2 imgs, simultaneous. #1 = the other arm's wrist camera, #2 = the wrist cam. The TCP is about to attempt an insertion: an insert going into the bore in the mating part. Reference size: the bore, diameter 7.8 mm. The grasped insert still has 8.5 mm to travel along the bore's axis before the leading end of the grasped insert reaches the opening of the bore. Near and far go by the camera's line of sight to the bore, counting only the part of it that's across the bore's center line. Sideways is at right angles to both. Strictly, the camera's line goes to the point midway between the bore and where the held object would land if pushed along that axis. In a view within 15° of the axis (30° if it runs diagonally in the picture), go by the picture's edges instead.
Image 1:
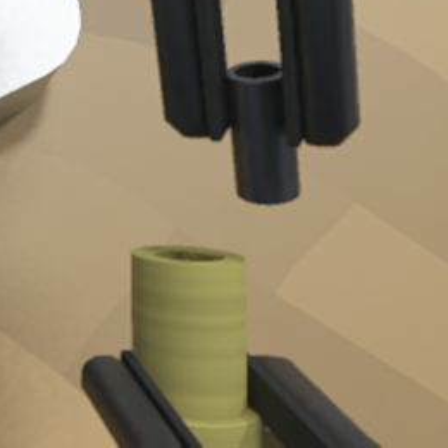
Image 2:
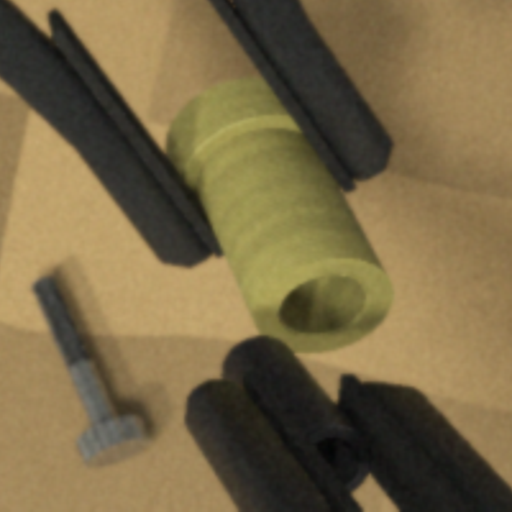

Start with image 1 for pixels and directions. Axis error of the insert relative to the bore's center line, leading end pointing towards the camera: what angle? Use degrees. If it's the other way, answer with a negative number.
-21

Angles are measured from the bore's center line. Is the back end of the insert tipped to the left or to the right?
left

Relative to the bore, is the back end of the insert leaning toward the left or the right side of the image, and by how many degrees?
Toward the left side, 4 degrees

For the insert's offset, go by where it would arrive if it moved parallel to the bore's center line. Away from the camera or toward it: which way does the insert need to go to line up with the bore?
away

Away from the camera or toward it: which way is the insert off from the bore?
toward
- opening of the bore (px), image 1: (187, 255)
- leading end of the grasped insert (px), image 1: (268, 191)
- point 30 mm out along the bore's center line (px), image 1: (185, 6)
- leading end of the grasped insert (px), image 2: (258, 370)
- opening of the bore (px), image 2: (323, 307)
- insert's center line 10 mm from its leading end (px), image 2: (305, 431)
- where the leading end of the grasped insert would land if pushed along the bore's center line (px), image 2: (227, 296)
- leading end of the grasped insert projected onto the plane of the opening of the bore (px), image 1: (268, 266)

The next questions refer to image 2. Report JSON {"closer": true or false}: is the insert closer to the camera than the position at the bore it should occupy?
{"closer": true}

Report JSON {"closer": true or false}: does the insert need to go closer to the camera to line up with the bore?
{"closer": false}
